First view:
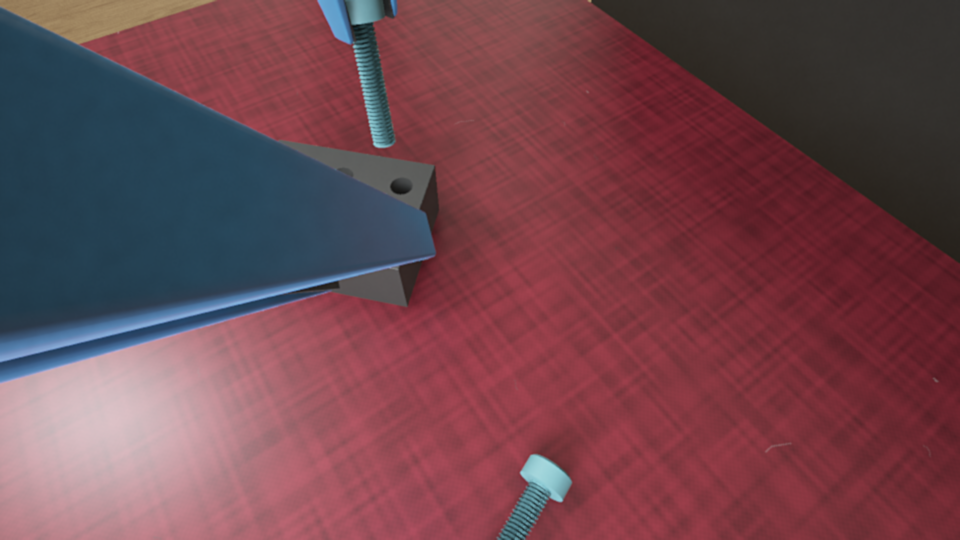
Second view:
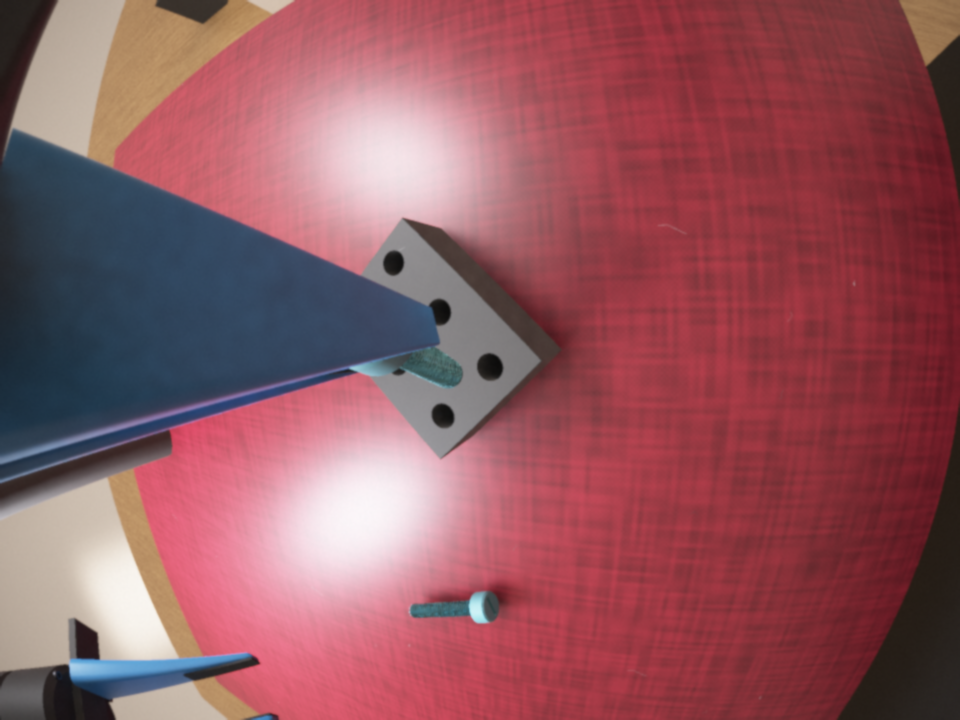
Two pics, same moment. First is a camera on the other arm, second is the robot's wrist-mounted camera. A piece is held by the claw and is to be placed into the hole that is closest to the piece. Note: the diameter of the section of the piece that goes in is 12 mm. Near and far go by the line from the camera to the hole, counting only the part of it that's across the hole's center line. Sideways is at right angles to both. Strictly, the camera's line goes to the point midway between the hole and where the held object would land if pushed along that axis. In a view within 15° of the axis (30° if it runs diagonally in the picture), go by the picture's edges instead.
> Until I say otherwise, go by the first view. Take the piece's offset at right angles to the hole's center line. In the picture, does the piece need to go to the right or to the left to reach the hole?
It needs to go to the right.
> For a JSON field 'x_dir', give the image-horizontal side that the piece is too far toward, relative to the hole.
left
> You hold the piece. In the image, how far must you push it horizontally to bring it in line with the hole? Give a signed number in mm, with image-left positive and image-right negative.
-4.5 mm
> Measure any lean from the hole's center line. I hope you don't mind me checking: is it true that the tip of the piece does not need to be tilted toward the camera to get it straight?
Yes
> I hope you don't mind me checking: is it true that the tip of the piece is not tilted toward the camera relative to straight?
No
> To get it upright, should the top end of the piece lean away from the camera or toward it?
toward
